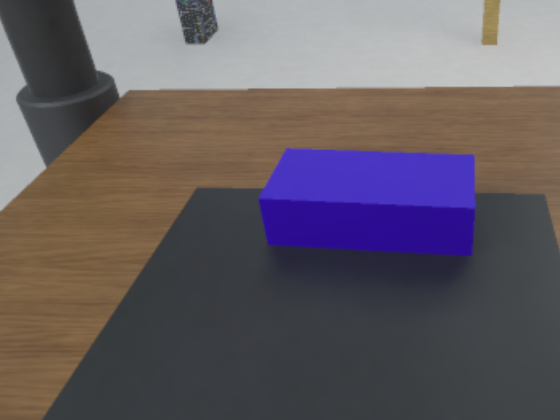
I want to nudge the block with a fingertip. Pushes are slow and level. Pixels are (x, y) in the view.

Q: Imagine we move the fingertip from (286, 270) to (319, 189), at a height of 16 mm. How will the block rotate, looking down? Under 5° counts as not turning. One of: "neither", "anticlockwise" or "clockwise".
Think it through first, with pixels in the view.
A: In the view, it goes mostly up.
The center of mass is at (373, 199).
The push's line passes left of the center of mass.
Pushing up, left of the center of mass, turns it clockwise.
Answer: clockwise
